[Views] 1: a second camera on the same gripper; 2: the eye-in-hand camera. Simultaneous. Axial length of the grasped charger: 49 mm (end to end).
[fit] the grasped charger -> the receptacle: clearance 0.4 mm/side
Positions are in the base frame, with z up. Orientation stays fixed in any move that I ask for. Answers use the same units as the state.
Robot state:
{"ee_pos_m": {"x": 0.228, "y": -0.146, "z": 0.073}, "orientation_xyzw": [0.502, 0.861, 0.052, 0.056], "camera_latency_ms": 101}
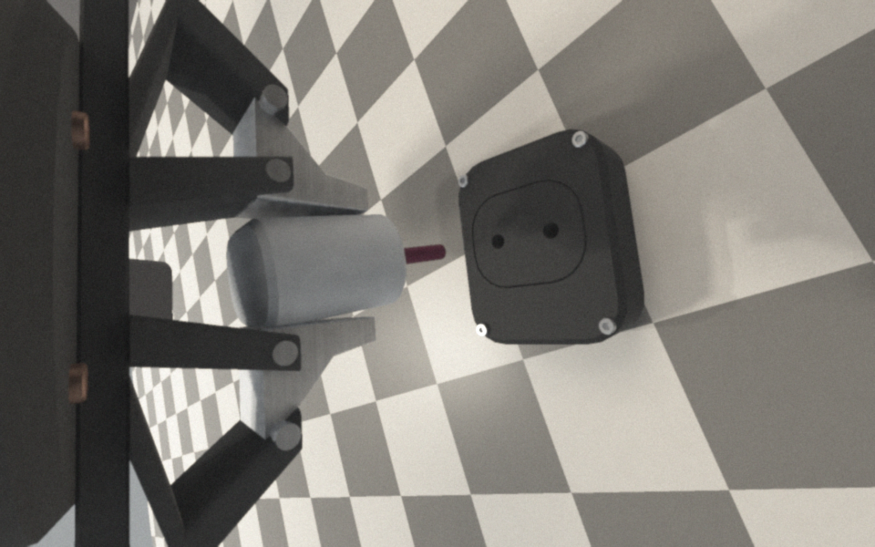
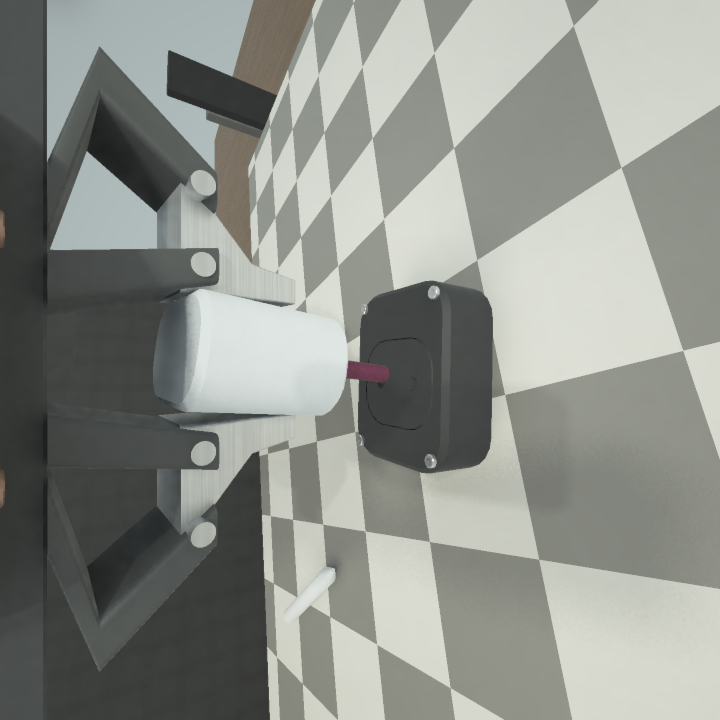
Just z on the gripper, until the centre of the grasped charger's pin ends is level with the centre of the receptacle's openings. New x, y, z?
{"x": 0.228, "y": -0.146, "z": 0.046}
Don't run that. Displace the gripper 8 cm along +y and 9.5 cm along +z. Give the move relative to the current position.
{"x": 0.000, "y": 0.080, "z": 0.095}
